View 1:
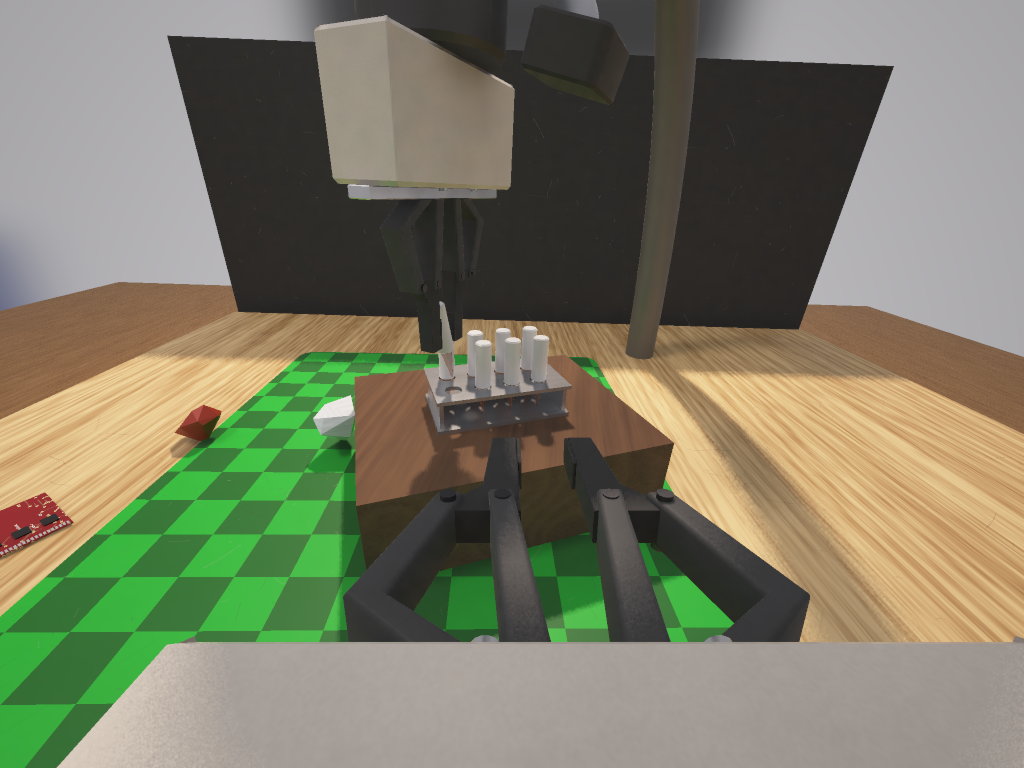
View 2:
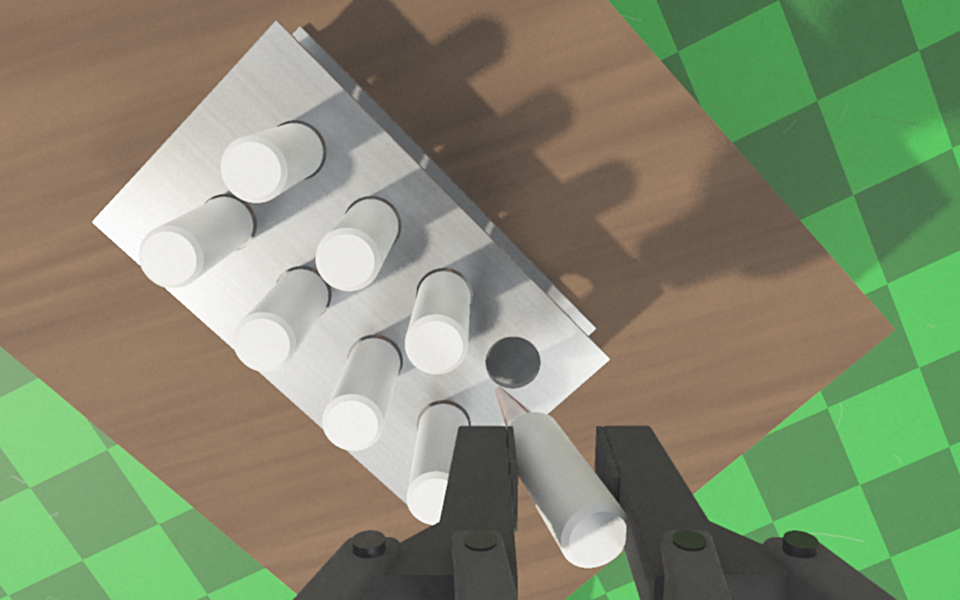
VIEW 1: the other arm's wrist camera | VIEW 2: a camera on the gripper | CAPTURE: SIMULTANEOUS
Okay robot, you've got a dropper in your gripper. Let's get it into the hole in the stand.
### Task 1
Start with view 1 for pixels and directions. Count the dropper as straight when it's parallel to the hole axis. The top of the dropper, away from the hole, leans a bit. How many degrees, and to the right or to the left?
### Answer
9° to the left
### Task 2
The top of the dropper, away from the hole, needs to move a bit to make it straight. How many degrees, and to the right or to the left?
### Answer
9° to the right
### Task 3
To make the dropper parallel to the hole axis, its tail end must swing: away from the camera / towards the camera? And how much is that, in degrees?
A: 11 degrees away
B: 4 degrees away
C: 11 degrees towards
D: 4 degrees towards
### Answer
A
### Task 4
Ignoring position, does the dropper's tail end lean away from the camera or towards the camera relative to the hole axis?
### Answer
Towards
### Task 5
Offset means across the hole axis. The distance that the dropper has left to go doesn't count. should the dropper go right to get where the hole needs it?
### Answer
yes
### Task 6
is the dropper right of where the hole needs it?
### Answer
no
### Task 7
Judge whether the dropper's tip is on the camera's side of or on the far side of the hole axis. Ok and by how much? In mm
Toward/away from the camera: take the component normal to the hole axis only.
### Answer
Far side, 5 mm
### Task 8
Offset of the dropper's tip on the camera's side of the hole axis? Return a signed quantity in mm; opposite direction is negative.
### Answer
-5
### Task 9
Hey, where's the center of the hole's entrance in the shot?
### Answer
(453, 390)
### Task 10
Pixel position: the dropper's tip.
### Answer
(452, 376)
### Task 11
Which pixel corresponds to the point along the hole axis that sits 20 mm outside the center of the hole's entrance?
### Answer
(452, 365)
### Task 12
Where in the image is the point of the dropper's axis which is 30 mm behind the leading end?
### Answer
(444, 342)
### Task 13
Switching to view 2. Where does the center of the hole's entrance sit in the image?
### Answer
(513, 362)
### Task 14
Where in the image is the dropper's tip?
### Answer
(498, 389)
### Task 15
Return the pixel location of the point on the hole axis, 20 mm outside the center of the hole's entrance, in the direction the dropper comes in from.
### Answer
(516, 395)
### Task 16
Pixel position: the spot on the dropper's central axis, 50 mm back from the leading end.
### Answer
(578, 508)
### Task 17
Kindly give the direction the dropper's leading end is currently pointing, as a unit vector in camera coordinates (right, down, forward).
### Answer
[-0.25, -0.30, 0.92]
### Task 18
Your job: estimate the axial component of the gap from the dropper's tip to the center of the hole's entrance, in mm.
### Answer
9 mm
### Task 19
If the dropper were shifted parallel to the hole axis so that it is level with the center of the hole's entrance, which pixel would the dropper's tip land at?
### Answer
(497, 375)
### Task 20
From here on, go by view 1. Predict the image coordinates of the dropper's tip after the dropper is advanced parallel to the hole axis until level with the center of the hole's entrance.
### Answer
(452, 387)
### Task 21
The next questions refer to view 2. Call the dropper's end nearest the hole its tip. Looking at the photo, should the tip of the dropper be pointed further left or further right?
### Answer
It should be pointed further right.
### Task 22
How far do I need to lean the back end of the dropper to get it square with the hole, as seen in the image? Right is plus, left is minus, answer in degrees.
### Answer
-14°
